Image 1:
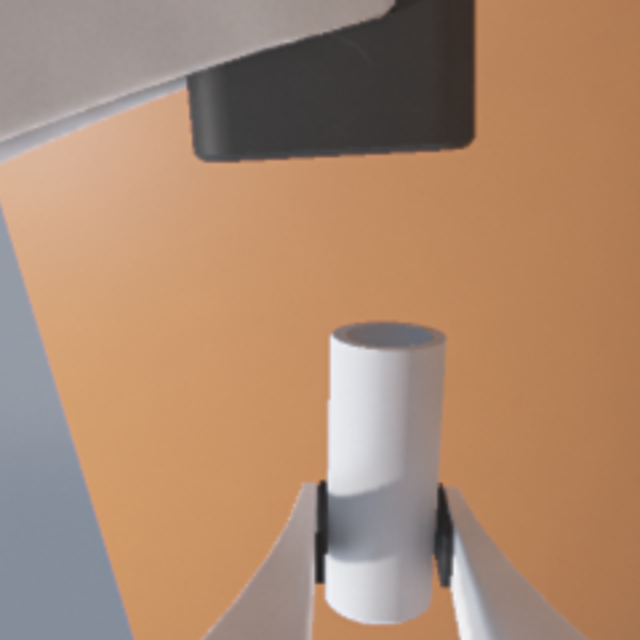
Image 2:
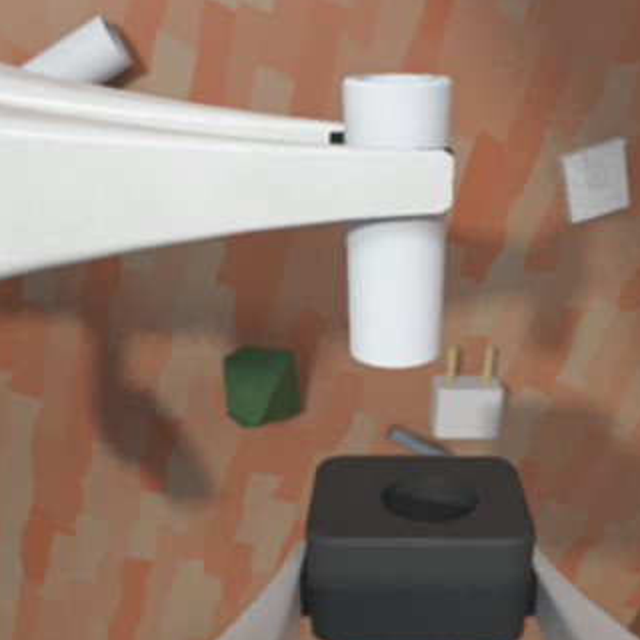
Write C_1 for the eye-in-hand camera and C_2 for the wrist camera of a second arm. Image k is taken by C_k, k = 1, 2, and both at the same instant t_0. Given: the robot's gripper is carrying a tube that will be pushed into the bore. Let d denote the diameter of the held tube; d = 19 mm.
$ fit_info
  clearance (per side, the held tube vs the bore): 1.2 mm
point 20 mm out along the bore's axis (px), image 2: (432, 412)
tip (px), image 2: (395, 349)
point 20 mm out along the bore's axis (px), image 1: (327, 267)
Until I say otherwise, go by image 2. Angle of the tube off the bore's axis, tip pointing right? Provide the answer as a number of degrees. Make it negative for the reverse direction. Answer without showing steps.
0
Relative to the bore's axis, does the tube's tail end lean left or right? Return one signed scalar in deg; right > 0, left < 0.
0
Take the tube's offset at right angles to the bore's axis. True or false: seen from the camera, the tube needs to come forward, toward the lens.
True
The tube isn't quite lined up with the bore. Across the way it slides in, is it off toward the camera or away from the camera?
away
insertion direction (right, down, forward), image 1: [-0.05, -0.94, -0.34]
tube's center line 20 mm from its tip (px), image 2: (396, 251)
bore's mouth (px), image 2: (429, 497)
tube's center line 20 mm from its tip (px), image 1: (384, 448)
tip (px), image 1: (388, 335)
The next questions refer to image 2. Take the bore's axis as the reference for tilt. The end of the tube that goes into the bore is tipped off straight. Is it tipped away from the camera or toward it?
away
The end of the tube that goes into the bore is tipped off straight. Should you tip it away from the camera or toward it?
toward
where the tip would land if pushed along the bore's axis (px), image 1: (383, 144)
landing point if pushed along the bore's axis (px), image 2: (394, 477)
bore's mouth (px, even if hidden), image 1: (321, 144)
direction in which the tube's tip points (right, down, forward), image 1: [0.01, -0.94, -0.34]
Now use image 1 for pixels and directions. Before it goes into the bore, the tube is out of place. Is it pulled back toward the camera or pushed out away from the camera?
Pulled back
